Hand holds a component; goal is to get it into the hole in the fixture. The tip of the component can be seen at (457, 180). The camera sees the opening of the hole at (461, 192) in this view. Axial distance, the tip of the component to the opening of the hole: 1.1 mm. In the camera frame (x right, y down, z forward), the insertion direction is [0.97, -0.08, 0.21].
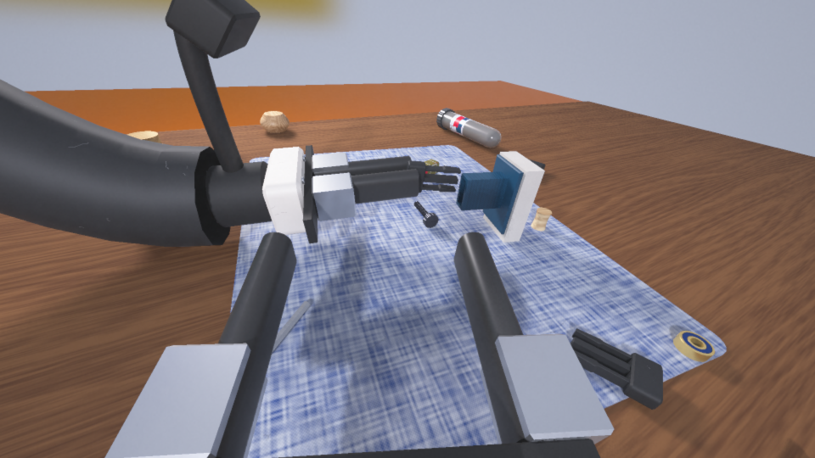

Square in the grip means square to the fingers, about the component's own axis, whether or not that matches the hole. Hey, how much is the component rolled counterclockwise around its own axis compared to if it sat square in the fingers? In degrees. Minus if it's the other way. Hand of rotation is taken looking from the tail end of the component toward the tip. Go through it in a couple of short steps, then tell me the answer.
Across its tip, its midline runs from (454, 190) to (460, 169)
Square in the fingers, that would run from (454, 190) to (460, 169)
So it's rolled about 0°
=> 0
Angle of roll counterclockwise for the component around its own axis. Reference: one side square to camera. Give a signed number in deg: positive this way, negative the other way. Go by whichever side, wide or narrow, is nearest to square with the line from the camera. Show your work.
Across its tip, its midline runs from (454, 190) to (460, 169)
Square to the camera, that would run from (456, 191) to (458, 168)
So it's rolled about 29° clockwise
=> -29
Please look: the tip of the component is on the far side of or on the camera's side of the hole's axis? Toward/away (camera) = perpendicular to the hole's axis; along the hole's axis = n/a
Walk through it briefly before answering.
Tip at (457, 180), hole at (461, 192)
Gap along the axis ≈ 1.1 mm
Pushed straight in, it lands at (458, 179)
Its miss has a component of 3.0 px away from the camera
Scale that way ≈ 0.49 px/mm
Offset = 3.0 / 0.49 = 6.1 mm
=> far side
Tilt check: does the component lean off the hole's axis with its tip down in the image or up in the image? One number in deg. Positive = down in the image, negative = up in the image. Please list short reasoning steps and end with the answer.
Tip at (457, 180)
30 mm back along its center line: (422, 177)
If it were straight, that would be at (423, 181)
The difference has a component of 4.0 px up in the image
At about 1.22 px/mm, that's 4.0 / 1.22 = 3.3 mm
Its tail end leans asin(3.3 / 30) = 6° that way, so its tip points down in the image
=> 6
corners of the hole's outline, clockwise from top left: (462, 177), (466, 181), (461, 206), (457, 202)
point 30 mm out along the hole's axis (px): (427, 194)
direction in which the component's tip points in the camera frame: [0.99, 0.04, 0.14]
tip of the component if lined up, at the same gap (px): (460, 192)
